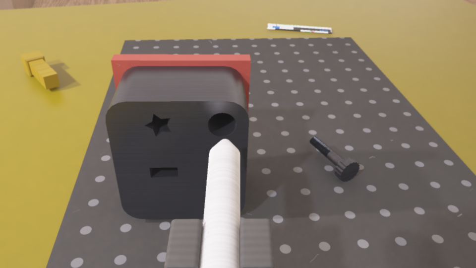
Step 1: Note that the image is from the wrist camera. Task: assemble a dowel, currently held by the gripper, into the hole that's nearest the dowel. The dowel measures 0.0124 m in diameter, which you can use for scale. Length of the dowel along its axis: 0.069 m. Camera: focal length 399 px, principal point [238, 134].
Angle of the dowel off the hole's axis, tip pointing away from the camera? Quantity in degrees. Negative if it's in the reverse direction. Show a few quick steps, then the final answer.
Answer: If it were straight, the dowel would be seen about 36° from end-on
It's seen about 41° from end-on
Its back end leans 41 - 36 = 5° further from the camera, so its tip points nearer to the camera
Answer: -5
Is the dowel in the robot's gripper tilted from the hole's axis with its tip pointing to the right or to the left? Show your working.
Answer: Tip at [225, 143]
50 mm back along its center line: [220, 244]
If it were straight, that would be at [229, 236]
The difference has a component of 8.9 px to the left
At about 3.16 px/mm, that's 8.9 / 3.16 = 2.8 mm
Its back end leans asin(2.8 / 50) = 3° that way, so its tip points to the right
Answer: right
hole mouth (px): [222, 125]
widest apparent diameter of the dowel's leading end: 11 px
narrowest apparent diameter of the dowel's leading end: 8 px
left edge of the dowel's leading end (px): [219, 143]
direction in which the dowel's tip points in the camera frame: [0.00, -0.63, 0.77]
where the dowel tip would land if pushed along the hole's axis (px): [224, 127]
